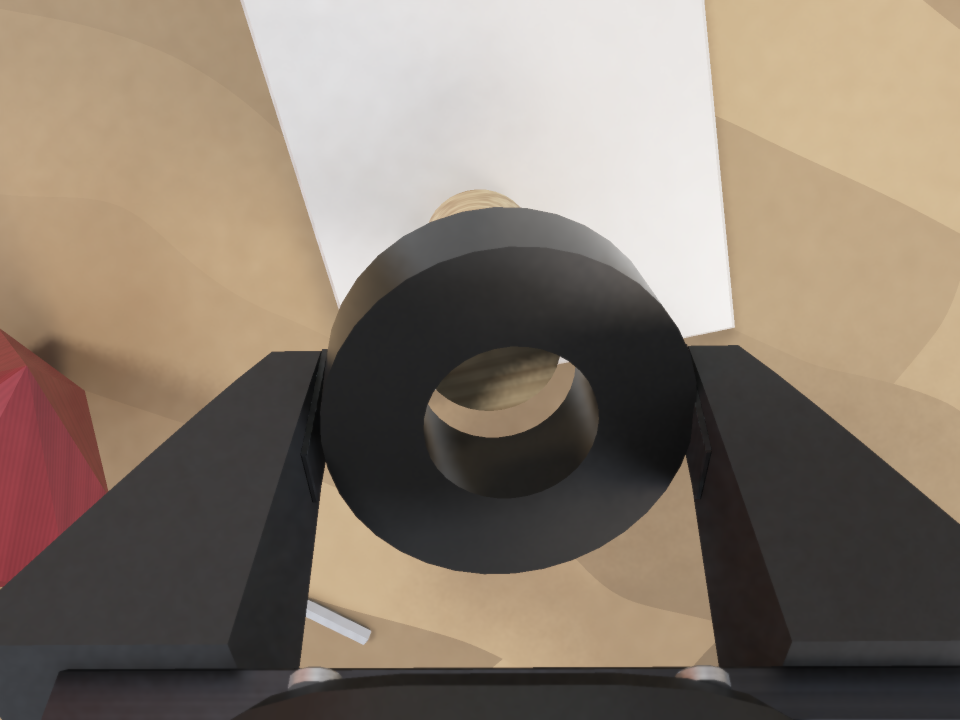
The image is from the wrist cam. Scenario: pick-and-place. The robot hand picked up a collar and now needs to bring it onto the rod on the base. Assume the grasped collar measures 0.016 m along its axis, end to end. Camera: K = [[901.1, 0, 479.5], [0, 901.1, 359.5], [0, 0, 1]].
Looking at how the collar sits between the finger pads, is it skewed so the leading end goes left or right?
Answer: left
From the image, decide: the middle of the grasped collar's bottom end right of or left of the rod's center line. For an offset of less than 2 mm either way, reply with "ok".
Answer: ok
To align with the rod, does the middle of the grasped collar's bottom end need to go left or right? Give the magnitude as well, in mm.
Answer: left, 0.8 mm
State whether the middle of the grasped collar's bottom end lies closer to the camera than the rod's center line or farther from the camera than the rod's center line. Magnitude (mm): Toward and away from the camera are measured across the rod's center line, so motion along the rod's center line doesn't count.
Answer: farther, 1.8 mm
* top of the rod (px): (490, 349)
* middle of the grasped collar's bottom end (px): (497, 370)
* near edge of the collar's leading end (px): (480, 208)
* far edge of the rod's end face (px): (496, 410)
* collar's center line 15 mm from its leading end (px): (510, 421)
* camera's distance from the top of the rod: 13.7 cm
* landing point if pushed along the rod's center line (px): (496, 359)
